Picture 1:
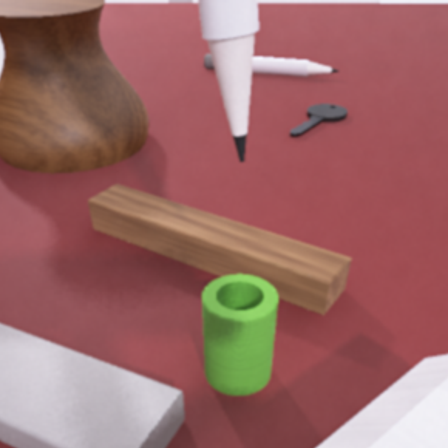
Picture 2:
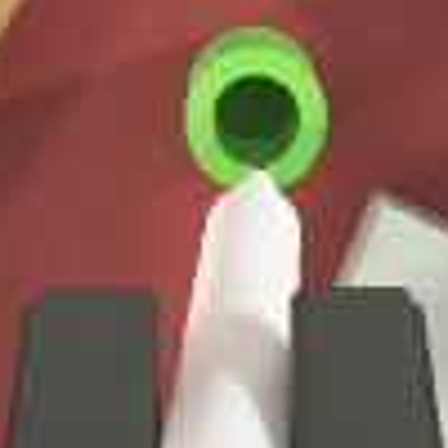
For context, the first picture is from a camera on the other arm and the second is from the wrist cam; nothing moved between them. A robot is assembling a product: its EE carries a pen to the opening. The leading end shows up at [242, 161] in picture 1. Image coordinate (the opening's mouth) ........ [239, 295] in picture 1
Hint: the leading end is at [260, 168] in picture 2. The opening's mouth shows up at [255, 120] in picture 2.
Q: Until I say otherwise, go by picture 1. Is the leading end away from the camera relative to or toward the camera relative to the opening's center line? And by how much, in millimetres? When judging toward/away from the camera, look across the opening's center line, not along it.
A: 0.0 mm
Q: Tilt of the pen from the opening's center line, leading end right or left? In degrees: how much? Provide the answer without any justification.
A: 6.9° right
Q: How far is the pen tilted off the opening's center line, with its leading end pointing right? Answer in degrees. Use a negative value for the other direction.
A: 6.9
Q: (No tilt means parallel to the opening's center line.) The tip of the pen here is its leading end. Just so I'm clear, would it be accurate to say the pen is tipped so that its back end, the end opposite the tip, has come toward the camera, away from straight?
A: No
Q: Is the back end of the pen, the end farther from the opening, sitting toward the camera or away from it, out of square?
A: Away from it
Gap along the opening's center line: 35.7 mm
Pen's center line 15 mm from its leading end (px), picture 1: [235, 82]
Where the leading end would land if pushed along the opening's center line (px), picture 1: [238, 295]
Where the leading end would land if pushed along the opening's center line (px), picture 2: [255, 122]
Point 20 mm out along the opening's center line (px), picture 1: [241, 227]
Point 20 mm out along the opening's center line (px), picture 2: [258, 143]
